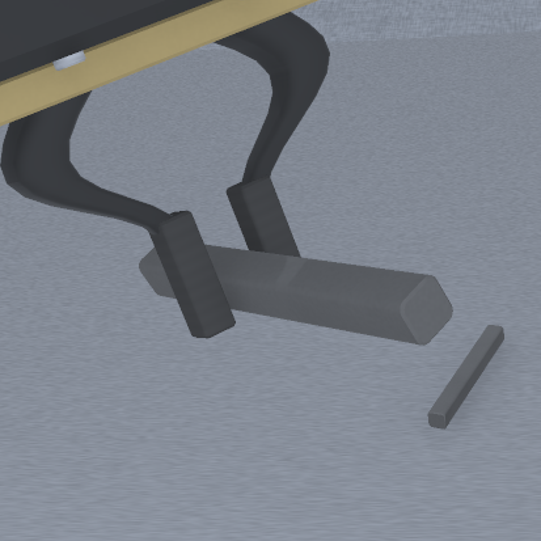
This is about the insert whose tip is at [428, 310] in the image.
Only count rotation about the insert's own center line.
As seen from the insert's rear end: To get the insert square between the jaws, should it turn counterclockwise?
Yes
